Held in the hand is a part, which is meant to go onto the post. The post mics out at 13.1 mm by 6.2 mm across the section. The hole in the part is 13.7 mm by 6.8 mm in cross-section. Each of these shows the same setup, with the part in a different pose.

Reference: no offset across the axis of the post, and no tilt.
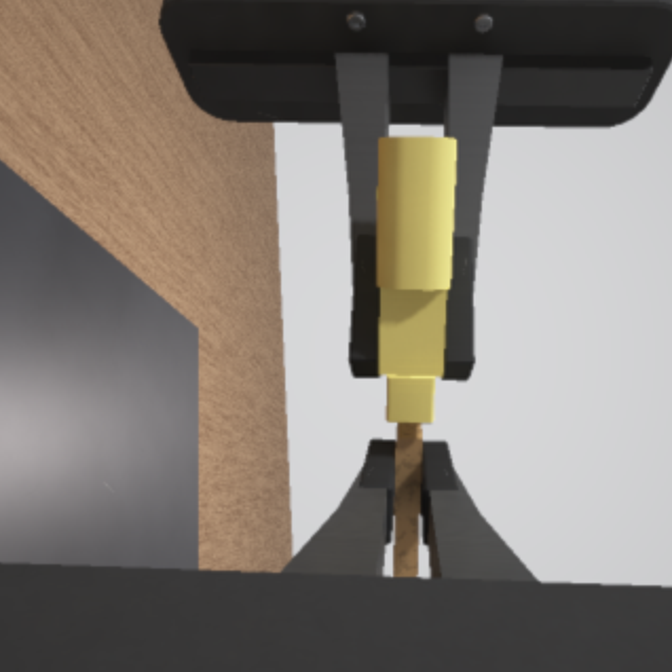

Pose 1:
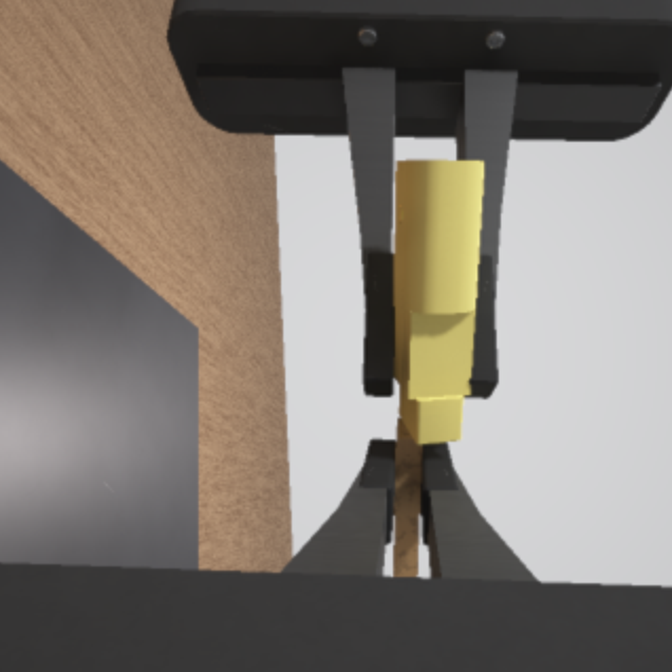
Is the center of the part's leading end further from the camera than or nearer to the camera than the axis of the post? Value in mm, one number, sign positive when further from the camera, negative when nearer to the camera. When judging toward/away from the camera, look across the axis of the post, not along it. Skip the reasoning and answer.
-0.6
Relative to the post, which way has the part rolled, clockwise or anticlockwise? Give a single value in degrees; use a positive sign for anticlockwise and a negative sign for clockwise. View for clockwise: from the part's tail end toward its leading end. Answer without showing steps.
+15
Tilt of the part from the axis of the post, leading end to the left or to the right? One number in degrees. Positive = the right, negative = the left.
0
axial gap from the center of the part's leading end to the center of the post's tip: 0.6 mm

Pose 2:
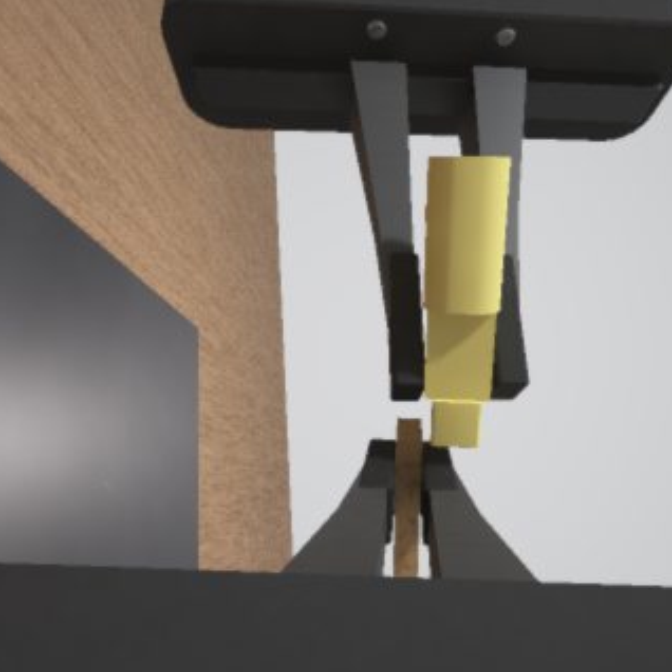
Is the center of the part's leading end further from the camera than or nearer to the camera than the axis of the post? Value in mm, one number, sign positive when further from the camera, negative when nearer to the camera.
-3.2
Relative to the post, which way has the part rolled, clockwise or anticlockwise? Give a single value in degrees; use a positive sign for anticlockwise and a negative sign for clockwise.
-3
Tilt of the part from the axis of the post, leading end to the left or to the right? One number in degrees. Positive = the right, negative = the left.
0
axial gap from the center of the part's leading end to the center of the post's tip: 1.0 mm

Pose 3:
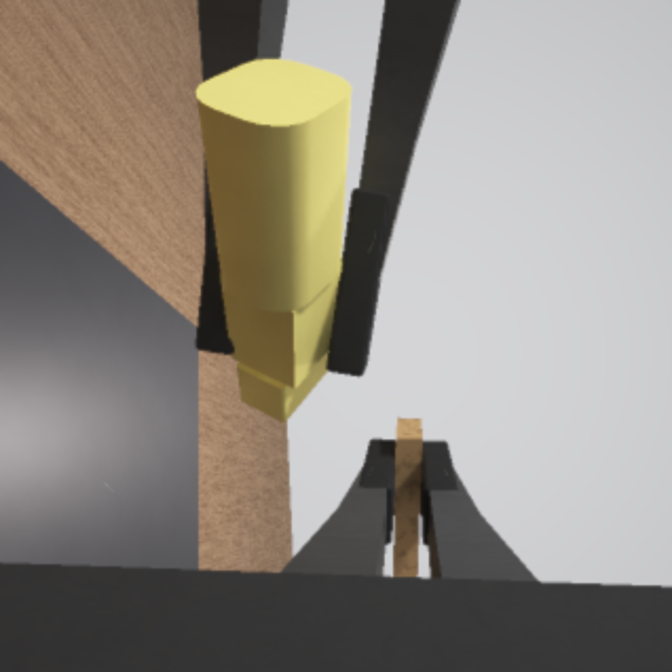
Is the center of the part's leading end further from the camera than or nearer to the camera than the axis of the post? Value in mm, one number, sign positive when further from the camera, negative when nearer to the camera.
-12.8
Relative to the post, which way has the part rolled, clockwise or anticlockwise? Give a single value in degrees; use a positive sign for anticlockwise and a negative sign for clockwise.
-23
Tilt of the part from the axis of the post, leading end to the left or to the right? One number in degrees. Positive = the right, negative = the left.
-4
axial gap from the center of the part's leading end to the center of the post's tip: 15.3 mm
